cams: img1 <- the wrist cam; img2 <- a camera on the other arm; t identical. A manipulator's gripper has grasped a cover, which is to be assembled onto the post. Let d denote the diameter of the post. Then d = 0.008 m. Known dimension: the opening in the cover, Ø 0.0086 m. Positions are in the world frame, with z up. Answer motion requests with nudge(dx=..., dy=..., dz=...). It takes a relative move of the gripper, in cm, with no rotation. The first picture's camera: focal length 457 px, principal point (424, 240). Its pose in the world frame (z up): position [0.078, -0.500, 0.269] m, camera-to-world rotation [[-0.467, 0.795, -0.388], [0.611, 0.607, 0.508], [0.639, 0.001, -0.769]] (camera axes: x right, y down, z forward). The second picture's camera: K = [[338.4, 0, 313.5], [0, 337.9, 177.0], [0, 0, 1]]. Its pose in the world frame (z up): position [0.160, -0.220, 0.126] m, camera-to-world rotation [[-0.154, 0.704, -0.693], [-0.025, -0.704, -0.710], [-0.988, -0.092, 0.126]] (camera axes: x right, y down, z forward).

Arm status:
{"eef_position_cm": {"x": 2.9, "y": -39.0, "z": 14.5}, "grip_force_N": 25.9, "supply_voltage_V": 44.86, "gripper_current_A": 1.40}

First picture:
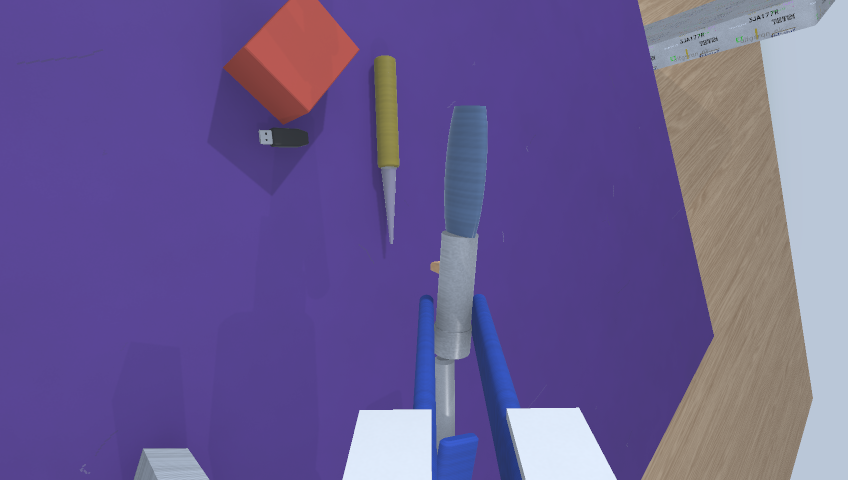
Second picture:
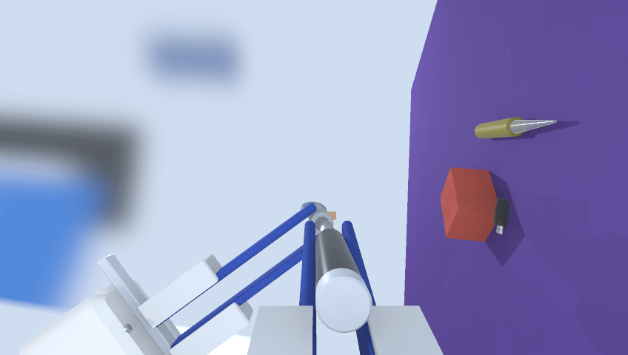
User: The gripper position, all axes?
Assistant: {"x": 2.9, "y": -39.0, "z": 14.5}
